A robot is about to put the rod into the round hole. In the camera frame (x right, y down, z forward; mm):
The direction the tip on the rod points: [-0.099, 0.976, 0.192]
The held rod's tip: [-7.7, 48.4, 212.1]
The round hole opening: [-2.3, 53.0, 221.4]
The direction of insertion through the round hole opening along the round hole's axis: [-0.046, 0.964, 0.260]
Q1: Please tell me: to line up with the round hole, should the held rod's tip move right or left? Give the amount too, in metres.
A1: Right, 0.0057 m
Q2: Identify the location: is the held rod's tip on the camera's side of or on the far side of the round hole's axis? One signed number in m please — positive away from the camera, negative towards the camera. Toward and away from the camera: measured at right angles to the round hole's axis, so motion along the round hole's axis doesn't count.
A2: -0.0078
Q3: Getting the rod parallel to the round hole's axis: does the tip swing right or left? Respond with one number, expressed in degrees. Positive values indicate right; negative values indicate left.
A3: 3
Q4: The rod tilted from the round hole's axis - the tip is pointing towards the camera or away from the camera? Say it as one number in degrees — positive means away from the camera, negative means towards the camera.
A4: -4
